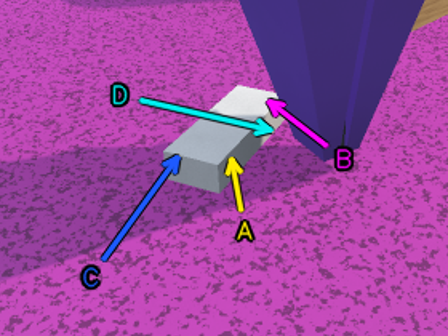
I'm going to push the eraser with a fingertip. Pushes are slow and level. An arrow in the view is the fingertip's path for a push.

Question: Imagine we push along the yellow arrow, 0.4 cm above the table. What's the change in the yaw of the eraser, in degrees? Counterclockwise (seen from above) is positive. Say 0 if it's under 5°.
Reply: -23
